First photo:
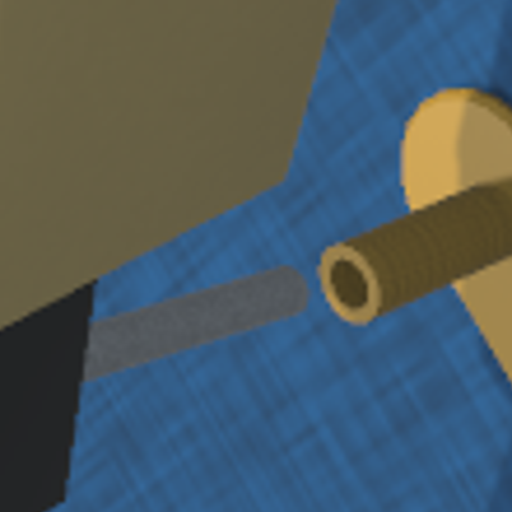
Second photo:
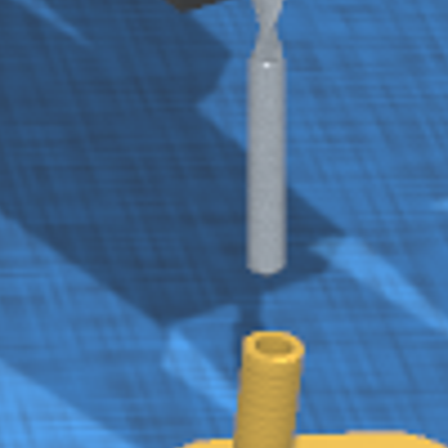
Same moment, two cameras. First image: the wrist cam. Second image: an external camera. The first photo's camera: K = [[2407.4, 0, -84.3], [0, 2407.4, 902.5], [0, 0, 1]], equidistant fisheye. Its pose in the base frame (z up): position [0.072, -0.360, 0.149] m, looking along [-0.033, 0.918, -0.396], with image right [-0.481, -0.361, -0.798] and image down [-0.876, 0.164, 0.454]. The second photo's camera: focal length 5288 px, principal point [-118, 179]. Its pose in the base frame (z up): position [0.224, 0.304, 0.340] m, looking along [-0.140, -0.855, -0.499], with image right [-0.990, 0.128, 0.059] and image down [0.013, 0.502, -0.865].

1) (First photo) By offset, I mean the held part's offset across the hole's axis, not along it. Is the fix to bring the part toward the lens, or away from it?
Away from the lens, 3.5 mm.
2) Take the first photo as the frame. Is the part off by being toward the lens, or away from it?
Toward the lens, 3.5 mm.
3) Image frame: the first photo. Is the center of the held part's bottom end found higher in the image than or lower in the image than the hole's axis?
Higher
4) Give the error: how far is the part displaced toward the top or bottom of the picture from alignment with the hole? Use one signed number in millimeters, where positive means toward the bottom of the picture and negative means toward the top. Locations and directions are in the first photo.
-1.5 mm
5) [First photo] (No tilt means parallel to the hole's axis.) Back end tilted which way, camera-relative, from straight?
Toward the camera.
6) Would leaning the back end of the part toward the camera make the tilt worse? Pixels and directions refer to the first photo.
Yes
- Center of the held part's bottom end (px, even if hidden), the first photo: [293, 289]
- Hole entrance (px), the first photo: [349, 284]
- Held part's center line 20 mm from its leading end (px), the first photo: [111, 345]
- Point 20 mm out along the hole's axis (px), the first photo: [170, 365]
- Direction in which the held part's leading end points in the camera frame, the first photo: [0.78, -0.37, 0.51]
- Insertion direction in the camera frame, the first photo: [0.80, -0.45, 0.40]
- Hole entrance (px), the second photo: [273, 346]
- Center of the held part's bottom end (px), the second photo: [266, 268]
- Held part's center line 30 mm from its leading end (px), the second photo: [266, 27]
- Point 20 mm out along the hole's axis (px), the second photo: [290, 197]
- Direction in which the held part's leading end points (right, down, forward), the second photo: [0.03, 0.92, 0.40]
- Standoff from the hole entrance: 8.3 mm
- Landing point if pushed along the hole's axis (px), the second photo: [259, 329]
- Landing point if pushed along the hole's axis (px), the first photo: [365, 257]
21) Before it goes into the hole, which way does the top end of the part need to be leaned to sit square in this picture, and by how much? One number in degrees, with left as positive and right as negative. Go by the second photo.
-6°
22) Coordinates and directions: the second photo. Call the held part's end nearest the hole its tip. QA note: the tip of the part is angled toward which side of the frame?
Right
